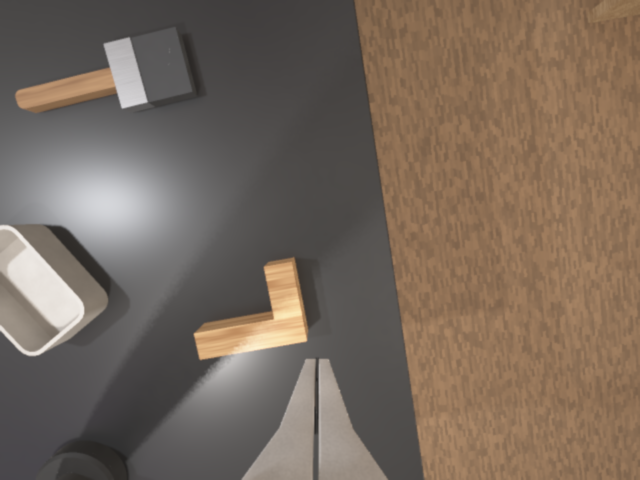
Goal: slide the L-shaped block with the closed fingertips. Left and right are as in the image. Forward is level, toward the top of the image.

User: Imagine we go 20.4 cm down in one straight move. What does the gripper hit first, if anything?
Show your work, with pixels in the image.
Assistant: Path of the gripper's tip: (317, 367) to (318, 272)
Height above the table: 18.5 cm to -1.9 cm
After 18.6 cm, a finger hits the table at (318, 280).
Answer: The table
